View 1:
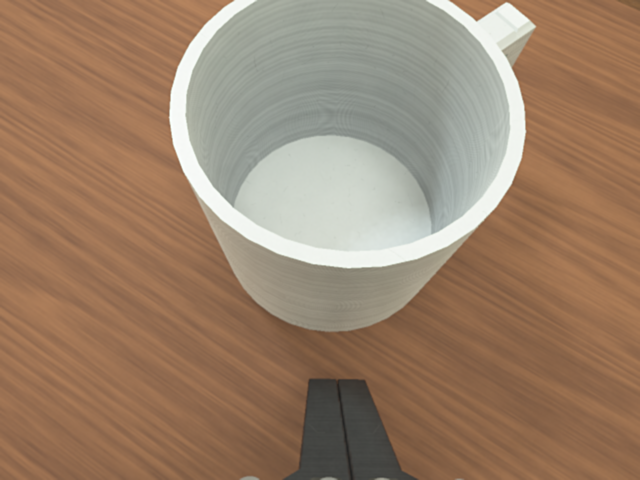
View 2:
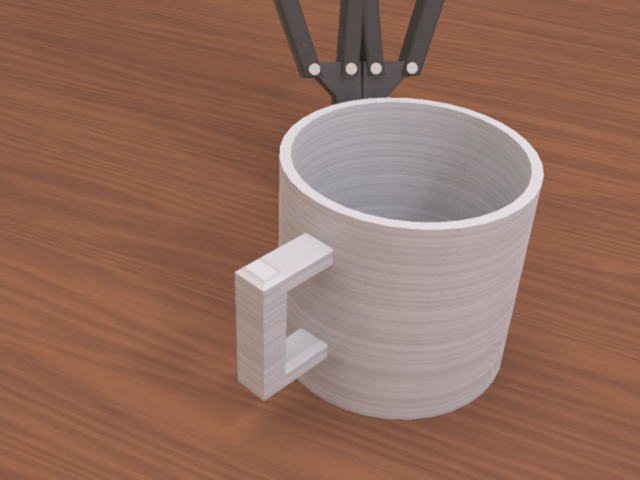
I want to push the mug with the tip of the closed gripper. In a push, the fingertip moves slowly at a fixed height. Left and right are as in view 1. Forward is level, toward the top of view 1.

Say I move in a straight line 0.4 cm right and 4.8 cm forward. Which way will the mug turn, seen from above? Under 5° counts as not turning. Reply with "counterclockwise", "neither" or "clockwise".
neither
